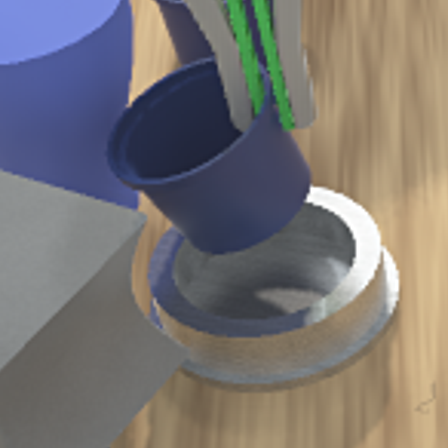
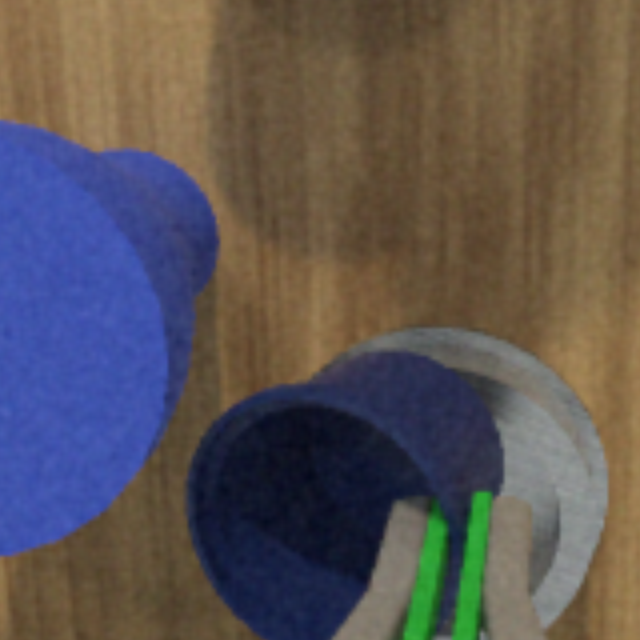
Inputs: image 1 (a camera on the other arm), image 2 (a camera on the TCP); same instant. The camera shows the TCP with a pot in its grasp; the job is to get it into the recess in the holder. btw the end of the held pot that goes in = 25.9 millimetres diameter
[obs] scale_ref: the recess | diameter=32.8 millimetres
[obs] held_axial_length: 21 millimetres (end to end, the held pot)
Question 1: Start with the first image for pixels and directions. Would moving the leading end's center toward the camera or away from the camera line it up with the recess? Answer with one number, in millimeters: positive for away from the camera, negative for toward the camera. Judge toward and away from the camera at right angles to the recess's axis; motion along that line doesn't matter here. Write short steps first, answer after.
The first image: leading end at (247, 201), recess at (265, 257)
The second image: leading end at (403, 451), recess at (431, 522)
Let g be the gap along the axis, d the offset away from the first image's camera, and s the offset to the right in the first image
s ≈ -0.5 mm
In the first image it looks 10.5 mm out along the axis: 0.77 g + 0.64 d = 10.5
In the second image it looks -7.5 mm out along the axis: 0.46 g - 0.82 d - 0.35 s = -7.5
Solving: g = 4.0 mm, d = 11.6 mm
=> -11.6
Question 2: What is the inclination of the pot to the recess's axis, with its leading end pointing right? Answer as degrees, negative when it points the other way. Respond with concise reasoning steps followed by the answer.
Leading end at (247, 201)
20 mm back along its center line: (190, 121)
If it were straight, that would be at (224, 111)
The difference has a component of 35.3 px left
At about 5.89 px/mm, that's 35.3 / 5.89 = 6.0 mm
Its rear end leans asin(6.0 / 20) = 17° that way, so its leading end points right
=> 17
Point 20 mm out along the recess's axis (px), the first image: (242, 169)
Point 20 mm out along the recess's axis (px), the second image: (412, 607)
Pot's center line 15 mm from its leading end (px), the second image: (345, 508)
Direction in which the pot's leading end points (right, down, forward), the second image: [0.29, -0.25, 0.92]
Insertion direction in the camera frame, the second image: [0.00, -0.23, 0.97]
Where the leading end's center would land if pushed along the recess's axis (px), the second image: (407, 438)
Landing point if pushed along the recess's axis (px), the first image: (252, 218)
